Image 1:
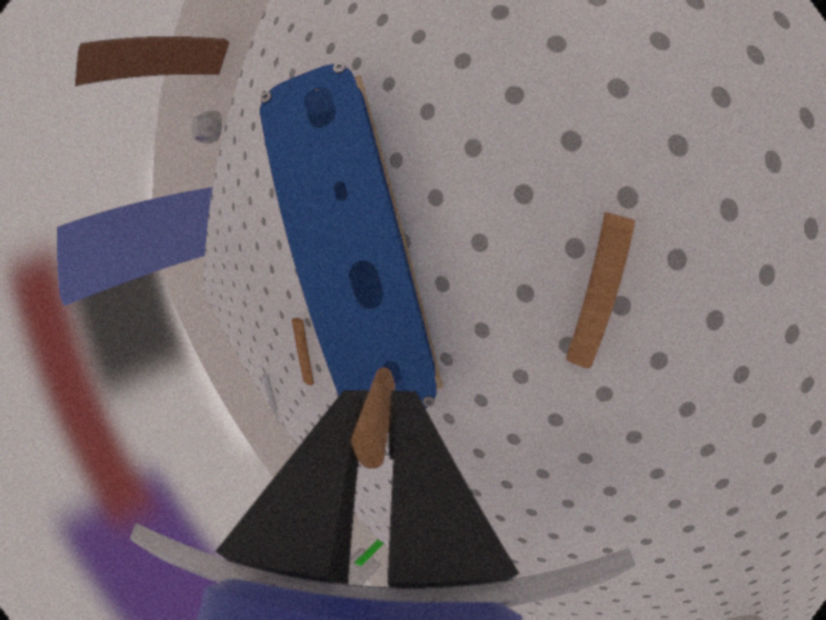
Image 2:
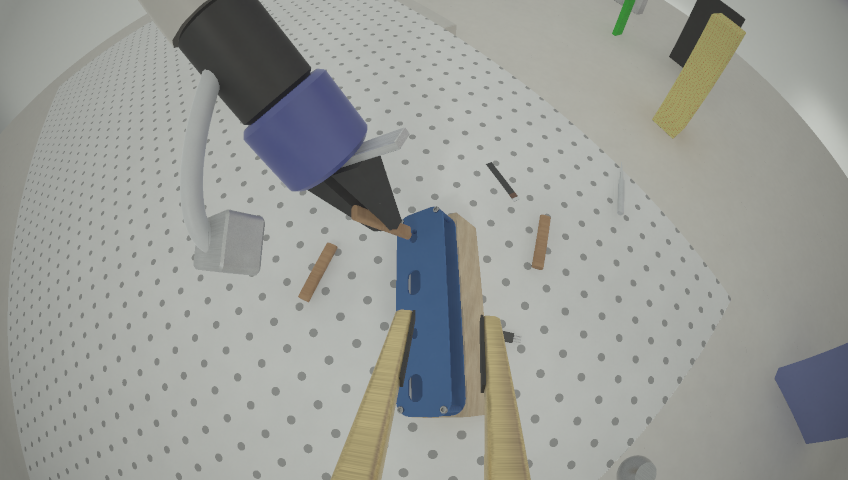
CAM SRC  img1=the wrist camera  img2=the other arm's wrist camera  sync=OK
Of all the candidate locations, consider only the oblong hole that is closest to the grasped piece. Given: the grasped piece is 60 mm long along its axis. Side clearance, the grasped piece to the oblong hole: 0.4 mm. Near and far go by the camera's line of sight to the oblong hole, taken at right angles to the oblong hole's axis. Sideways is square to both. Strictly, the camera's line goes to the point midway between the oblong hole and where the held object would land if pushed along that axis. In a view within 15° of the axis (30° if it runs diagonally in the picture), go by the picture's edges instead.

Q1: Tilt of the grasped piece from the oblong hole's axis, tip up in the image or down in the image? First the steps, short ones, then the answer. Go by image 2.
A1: Tip at [408, 232]
50 mm back along its center line: [364, 216]
If it were straight, that would be at [368, 206]
The difference has a component of 10.4 px down in the image
At about 1.35 px/mm, that's 10.4 / 1.35 = 7.7 mm
Its rear end leans asin(7.7 / 50) = 9° that way, so its tip points up in the image
Answer: up
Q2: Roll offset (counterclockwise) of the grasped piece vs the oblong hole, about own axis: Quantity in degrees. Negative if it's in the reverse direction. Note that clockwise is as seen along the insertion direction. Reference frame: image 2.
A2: 1
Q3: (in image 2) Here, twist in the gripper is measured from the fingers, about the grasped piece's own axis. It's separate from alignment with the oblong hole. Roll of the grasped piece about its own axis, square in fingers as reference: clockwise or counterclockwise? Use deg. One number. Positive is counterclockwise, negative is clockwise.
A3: 15
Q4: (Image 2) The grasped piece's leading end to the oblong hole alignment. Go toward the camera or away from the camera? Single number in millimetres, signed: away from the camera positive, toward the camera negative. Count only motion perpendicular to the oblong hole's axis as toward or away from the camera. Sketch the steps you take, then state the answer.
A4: Image 2: tip at [408, 232], oblong hole at [413, 236]
Image 1: tip at [385, 380], oblong hole at [392, 373]
Let g be the gap along the axis, d the offset away from image 2's camera, and s the offset downward in image 2
s ≈ 0.2 mm
In image 2 it looks 5.5 mm out along the axis: 0.69 g + 0.72 d = 5.5
In image 1 it looks -2.2 mm across the axis (right is positive): 0.96 d + 0.26 s = -2.2
Solving: g = 10.4 mm, d = -2.3 mm
Answer: 2.3
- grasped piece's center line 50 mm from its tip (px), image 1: [372, 433]
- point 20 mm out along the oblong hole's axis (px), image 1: [387, 393]
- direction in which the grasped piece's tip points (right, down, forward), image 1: [0.00, -0.09, 1.00]
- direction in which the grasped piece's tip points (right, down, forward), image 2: [0.61, 0.24, 0.75]
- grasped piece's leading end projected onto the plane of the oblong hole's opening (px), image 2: [415, 237]
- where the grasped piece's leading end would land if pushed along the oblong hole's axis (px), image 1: [388, 370]
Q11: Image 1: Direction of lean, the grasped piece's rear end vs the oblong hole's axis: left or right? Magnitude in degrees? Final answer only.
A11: 0°
